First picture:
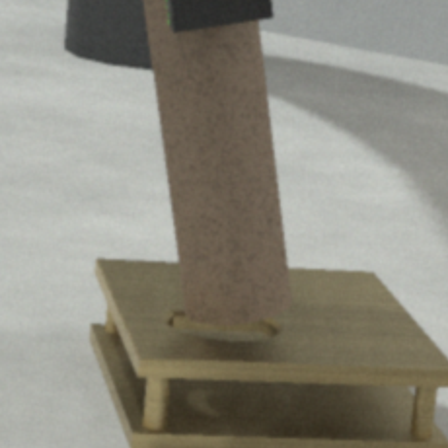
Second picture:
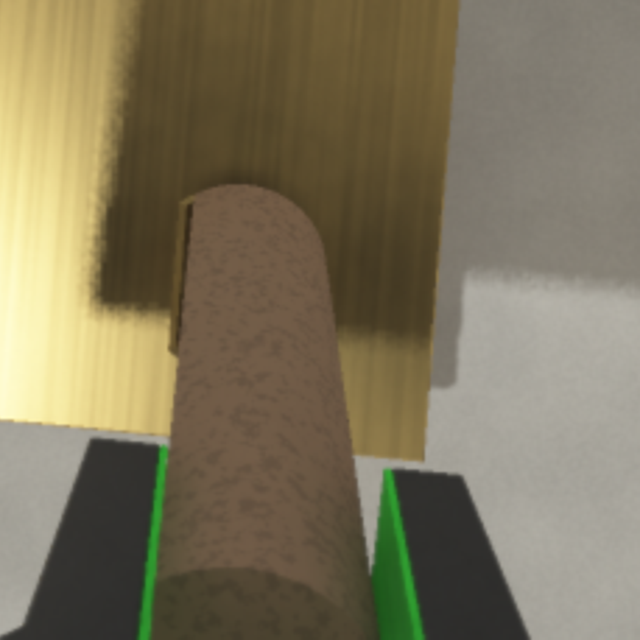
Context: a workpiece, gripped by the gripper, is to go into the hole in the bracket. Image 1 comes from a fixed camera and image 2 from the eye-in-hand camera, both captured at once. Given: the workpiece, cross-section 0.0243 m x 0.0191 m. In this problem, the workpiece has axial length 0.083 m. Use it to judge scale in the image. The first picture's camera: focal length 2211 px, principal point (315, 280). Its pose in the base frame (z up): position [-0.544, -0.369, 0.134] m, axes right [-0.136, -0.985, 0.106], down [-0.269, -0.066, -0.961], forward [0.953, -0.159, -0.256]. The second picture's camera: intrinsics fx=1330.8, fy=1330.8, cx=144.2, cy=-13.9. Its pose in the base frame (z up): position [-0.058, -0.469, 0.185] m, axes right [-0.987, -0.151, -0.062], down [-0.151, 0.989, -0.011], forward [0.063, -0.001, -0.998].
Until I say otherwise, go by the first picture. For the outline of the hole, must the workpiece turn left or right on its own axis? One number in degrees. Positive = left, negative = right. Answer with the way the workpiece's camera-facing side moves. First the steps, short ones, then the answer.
Across its tip, its midline runs from (186, 316) to (290, 298)
Matched to the hole, that would run from (186, 316) to (290, 298)
So it's rolled about 0°
Answer: 0

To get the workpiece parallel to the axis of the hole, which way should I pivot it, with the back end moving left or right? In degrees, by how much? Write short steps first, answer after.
Tip at (238, 307)
50 mm back along its center line: (211, 92)
If it were straight, that would be at (260, 90)
The difference has a component of 48.6 px left
At about 4.54 px/mm, that's 48.6 / 4.54 = 10.7 mm
Its back end leans asin(10.7 / 50) = 12° that way, so its tip points right
Answer: right, 12 degrees

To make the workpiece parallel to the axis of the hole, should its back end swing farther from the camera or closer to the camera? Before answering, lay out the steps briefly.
If it were straight, the workpiece would be seen about 74° from end-on
It's seen about 72° from end-on
Its back end leans 74 - 72 = 2° closer to the camera, so its tip points farther from the camera
Answer: farther
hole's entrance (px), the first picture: (223, 322)
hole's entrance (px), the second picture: (231, 281)
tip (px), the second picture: (238, 266)
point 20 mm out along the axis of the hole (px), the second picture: (232, 314)
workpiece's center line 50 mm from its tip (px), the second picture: (236, 466)
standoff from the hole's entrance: 4.1 mm
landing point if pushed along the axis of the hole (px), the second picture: (238, 260)
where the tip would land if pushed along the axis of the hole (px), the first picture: (237, 324)

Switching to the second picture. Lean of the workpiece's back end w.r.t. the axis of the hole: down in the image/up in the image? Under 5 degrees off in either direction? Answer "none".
down

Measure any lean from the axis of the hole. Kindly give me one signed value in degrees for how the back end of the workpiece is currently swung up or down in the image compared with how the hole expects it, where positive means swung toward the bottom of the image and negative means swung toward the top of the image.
+13°
